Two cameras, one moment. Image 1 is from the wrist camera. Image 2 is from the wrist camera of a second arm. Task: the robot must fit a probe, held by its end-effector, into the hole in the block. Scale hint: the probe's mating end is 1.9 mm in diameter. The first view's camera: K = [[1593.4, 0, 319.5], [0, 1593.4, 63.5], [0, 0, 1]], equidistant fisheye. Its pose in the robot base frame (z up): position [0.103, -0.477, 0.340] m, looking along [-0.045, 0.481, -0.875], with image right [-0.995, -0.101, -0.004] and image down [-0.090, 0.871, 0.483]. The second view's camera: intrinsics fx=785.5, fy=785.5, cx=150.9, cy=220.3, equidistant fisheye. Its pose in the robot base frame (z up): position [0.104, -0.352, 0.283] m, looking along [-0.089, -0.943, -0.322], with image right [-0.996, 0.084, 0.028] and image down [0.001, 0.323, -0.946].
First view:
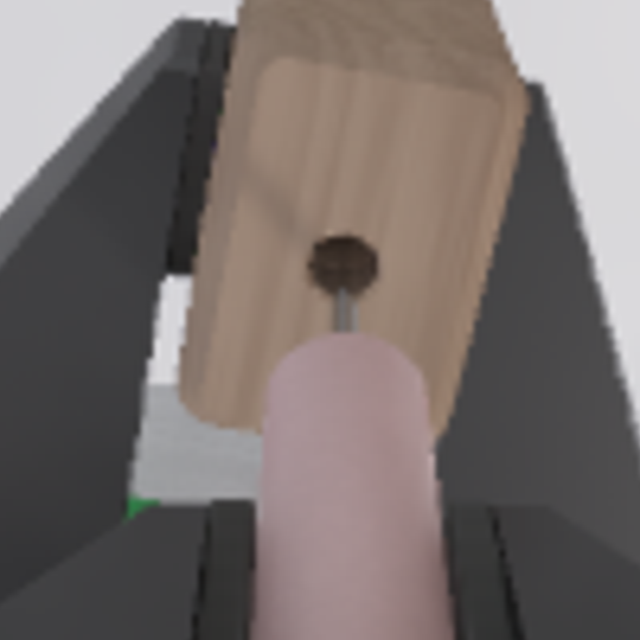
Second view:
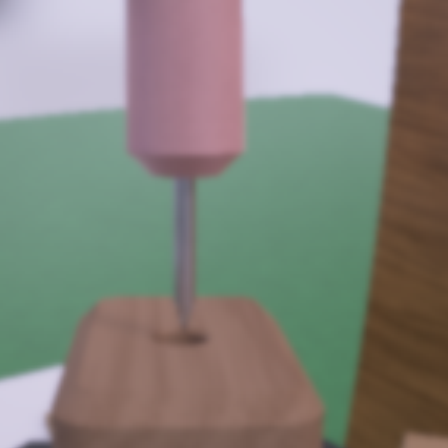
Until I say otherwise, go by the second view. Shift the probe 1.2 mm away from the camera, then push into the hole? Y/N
Yes. It's already straight, so go ahead.
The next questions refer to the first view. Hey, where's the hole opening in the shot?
[343, 268]
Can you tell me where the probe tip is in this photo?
[343, 290]
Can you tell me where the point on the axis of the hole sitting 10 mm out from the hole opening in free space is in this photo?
[346, 337]
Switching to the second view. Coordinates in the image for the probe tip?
[184, 331]
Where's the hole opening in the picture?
[181, 336]
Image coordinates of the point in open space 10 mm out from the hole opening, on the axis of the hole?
[182, 222]
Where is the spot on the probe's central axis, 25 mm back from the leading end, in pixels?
[184, 33]
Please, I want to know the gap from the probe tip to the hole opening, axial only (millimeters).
0.8 mm
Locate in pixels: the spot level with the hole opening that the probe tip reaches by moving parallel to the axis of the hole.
[184, 340]
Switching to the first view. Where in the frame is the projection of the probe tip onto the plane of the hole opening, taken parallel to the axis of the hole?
[343, 285]
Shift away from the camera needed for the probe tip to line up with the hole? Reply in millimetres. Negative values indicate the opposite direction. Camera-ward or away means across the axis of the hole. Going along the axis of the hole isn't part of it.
-1.3
